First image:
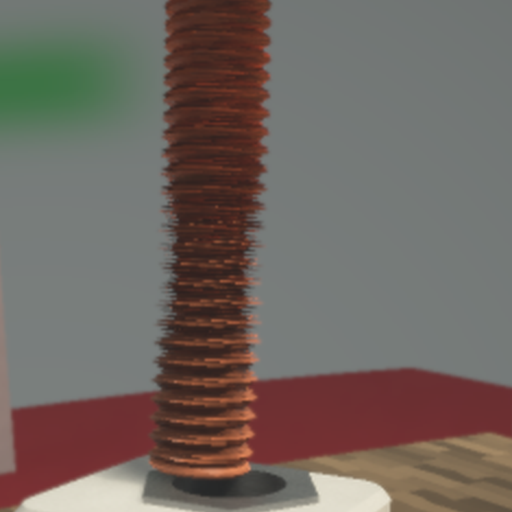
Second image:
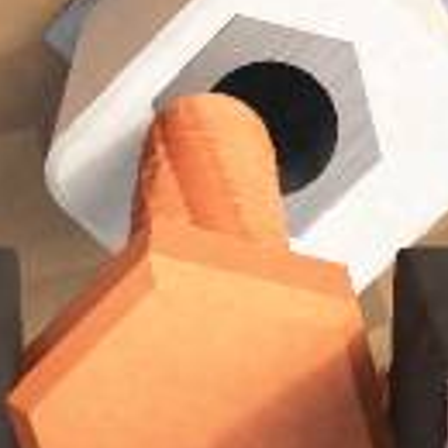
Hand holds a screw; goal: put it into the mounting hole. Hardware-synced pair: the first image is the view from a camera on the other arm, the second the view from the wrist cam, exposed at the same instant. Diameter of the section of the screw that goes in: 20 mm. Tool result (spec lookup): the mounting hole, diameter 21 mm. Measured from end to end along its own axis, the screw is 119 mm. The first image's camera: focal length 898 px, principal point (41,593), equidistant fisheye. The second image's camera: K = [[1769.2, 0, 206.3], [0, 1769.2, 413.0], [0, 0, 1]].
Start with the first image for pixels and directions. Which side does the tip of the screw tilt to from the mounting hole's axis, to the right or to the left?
left

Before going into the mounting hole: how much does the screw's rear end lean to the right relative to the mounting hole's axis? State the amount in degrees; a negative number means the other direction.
+5

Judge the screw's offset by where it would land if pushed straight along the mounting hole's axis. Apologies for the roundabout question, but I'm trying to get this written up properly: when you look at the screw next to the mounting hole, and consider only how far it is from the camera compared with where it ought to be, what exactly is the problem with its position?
It's too far from the camera

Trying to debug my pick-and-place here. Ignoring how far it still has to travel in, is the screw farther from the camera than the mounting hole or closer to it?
Farther

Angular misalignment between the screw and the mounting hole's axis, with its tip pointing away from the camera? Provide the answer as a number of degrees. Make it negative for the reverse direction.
-1

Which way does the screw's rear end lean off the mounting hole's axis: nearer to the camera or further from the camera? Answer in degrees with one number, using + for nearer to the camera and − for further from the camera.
-1
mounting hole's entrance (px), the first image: (229,482)
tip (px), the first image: (198,467)
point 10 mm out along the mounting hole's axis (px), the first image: (229,428)
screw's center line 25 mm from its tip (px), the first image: (207,335)
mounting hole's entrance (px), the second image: (267,130)
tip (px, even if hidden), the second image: (207,156)
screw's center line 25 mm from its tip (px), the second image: (207,195)
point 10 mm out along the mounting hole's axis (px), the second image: (269,151)
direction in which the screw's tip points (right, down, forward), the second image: [0.00, -0.35, 0.94]
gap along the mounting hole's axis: 0.10 cm
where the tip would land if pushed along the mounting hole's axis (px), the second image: (207,154)
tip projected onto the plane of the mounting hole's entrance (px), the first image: (198,472)

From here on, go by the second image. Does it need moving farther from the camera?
No.

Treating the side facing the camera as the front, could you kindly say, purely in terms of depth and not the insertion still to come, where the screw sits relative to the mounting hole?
Behind it
